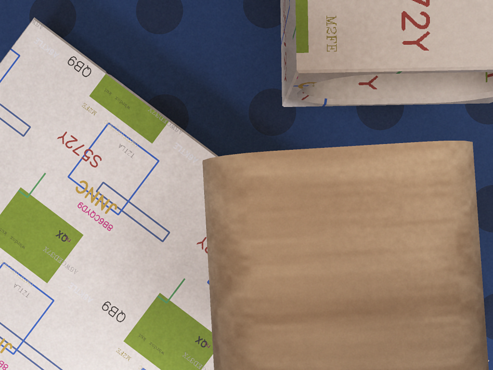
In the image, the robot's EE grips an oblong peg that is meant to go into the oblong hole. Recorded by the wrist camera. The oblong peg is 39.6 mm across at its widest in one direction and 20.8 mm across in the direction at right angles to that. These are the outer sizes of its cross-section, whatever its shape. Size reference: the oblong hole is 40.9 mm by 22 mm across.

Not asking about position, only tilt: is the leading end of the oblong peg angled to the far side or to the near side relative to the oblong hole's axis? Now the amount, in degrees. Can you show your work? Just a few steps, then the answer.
Leading end at (331, 154)
20 mm back along its center line: (340, 286)
If it were straight, that would be at (333, 285)
The difference has a component of 0.3 px to the near side
At about 1.75 px/mm, that's 0.3 / 1.75 = 0.2 mm
Its back end leans asin(0.2 / 20) = 1° that way, so its leading end points to the far side
=> Far side, 1 degree
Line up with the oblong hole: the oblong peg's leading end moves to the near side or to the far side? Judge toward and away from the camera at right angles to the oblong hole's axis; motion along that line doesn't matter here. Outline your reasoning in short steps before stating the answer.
Leading end at (331, 154), oblong hole at (410, 90)
Gap along the axis ≈ 12.8 mm
Pushed straight in, it lands at (330, 70)
Its miss has a component of 27.6 px to the near side
Scale that way ≈ 1.42 px/mm
Offset = 27.6 / 1.42 = 19.4 mm
=> Far side
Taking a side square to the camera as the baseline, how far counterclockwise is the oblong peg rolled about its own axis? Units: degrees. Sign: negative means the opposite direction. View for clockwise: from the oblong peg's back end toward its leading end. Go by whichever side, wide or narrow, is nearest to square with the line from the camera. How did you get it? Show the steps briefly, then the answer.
Across its leading end, its midline runs from (204, 162) to (461, 146)
Square to the camera, that would run from (209, 163) to (472, 143)
So it's rolled about 11° clockwise
=> -11
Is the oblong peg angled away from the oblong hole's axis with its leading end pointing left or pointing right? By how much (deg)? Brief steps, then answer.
Leading end at (331, 154)
20 mm back along its center line: (340, 286)
If it were straight, that would be at (333, 285)
The difference has a component of 6.3 px right
At about 6.74 px/mm, that's 6.3 / 6.74 = 0.9 mm
Its back end leans asin(0.9 / 20) = 3° that way, so its leading end points left
=> Left, 3 degrees
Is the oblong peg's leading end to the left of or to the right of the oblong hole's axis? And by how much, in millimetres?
Left, 12.8 mm
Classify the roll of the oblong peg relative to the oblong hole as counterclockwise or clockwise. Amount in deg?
Counterclockwise, 1 degree
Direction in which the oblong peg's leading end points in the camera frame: [-0.06, -1.00, 0.02]
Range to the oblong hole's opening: 8.3 cm
